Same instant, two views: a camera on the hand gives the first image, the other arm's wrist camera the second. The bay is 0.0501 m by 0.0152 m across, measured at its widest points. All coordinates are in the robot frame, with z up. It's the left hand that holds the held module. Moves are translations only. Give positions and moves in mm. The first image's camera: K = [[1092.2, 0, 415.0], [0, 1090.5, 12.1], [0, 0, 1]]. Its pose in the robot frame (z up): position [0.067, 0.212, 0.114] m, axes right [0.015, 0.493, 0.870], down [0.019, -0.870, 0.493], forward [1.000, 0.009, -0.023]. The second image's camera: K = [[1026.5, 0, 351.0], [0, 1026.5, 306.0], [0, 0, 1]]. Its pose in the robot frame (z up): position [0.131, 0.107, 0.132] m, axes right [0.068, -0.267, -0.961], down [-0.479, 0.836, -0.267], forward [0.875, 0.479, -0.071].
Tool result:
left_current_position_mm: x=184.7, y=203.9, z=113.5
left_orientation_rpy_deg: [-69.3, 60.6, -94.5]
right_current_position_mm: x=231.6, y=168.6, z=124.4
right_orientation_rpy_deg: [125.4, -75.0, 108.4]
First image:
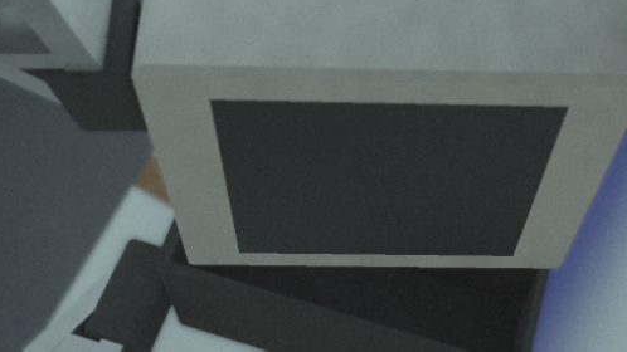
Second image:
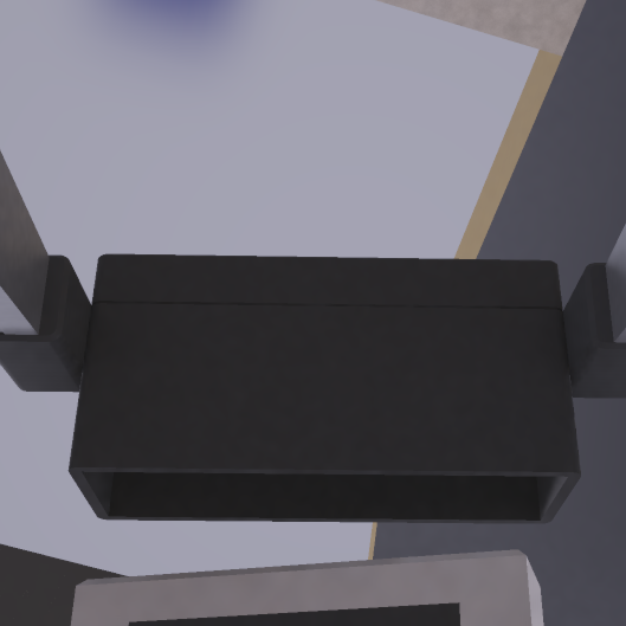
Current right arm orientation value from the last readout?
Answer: [125.4, -75.0, 108.4]

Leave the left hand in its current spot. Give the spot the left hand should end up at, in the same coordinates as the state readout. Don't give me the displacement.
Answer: x=184.7, y=203.9, z=113.5
